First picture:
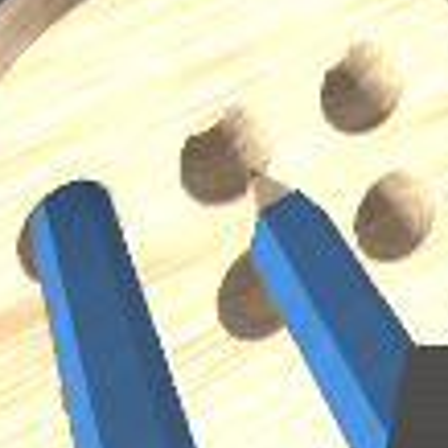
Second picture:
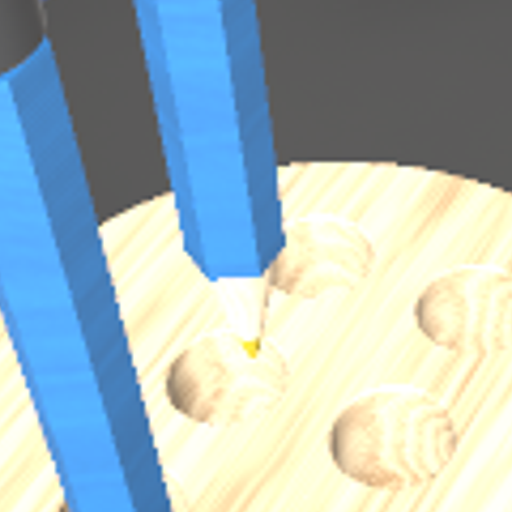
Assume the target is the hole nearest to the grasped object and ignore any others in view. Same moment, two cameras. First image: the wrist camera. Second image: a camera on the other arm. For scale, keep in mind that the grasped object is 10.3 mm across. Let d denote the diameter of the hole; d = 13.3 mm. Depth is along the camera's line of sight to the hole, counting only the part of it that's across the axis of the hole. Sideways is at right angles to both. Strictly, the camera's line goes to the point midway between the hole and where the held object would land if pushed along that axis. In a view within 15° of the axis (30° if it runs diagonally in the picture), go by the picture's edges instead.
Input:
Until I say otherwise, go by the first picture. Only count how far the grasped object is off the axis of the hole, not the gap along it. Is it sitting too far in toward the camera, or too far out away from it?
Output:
Too far out away from it
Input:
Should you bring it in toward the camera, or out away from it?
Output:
In toward the camera
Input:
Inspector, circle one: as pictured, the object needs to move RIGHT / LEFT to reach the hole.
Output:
Left
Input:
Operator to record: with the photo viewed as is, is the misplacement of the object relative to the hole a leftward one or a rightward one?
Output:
Rightward
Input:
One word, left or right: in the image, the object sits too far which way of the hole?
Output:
right
